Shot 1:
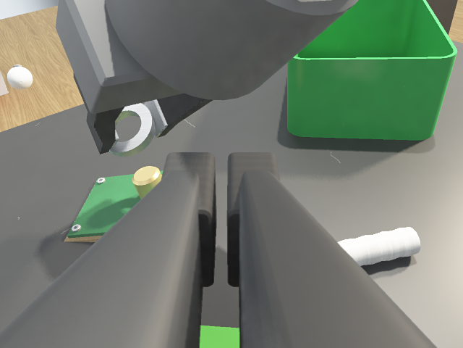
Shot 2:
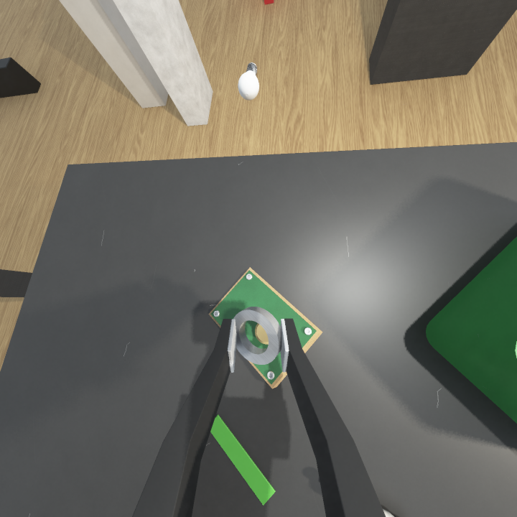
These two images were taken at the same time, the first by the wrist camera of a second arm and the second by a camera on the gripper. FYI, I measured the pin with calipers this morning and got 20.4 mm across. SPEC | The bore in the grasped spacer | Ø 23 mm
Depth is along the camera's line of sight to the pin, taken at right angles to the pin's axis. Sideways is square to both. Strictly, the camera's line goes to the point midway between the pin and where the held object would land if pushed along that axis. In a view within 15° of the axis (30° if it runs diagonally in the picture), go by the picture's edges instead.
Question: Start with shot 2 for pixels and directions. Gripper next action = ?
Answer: Tilt the grasped spacer's tail end 17° to the right and 22° toward the top of the picture, pivoting on its leading end. Move the grasped spacer 3 mm to the left and 1 mm toward the bottom of the picture. Then push it straight on.
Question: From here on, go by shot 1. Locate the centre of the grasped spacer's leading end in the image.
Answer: (129, 131)
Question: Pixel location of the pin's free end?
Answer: (144, 173)
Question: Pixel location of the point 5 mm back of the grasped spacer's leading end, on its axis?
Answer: (125, 127)
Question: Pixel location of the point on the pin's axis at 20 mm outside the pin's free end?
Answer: (134, 150)
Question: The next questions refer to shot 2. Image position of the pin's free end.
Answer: (265, 331)
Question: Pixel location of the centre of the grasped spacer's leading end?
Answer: (258, 332)
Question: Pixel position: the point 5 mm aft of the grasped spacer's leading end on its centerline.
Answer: (254, 335)
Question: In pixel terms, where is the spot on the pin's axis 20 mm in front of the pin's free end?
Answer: (259, 333)
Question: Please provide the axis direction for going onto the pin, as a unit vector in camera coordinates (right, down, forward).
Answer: [0.26, 0.29, 0.92]
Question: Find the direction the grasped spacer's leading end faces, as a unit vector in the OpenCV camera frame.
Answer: [0.51, -0.12, 0.85]
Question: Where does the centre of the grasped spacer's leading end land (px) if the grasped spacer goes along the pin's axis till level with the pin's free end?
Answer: (268, 330)
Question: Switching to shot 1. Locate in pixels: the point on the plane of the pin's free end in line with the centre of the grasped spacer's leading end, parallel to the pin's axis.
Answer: (147, 170)
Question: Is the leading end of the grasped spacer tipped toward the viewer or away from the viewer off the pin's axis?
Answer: away
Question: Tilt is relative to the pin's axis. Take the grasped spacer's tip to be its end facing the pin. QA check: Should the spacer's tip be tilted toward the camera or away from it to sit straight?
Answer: The tip should be tilted 26° toward the camera.
